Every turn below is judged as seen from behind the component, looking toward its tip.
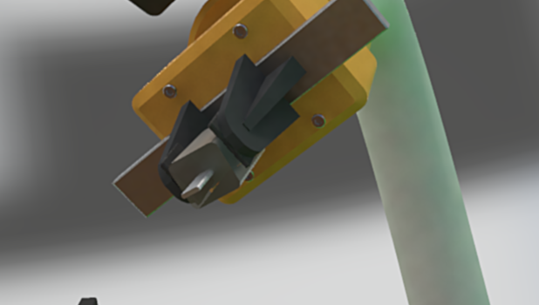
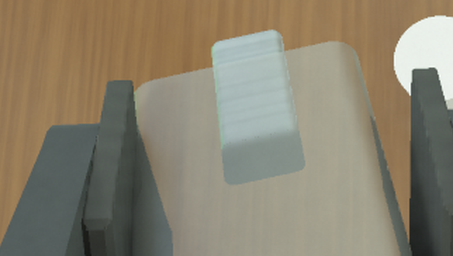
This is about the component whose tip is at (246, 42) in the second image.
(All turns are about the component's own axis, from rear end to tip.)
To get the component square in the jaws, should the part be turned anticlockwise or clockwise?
Clockwise
